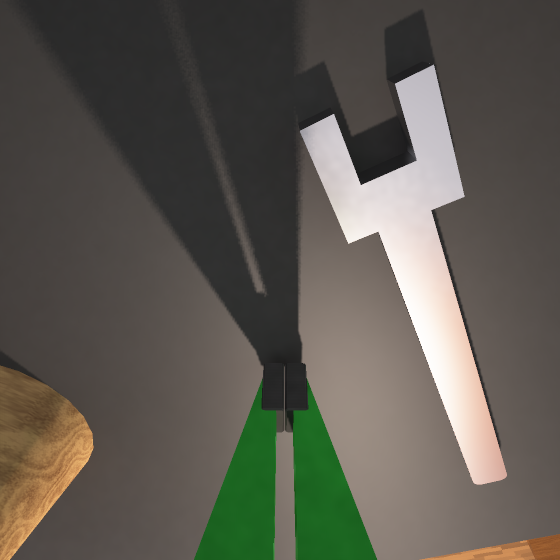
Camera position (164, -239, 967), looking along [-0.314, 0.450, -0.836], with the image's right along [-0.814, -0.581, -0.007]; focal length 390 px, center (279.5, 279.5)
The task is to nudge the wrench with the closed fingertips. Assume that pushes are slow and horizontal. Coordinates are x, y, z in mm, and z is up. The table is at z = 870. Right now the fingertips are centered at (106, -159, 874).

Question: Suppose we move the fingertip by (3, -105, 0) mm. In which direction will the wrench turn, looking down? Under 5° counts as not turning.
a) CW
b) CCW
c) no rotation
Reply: a

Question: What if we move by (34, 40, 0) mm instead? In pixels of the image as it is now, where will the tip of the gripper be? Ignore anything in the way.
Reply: (143, 398)
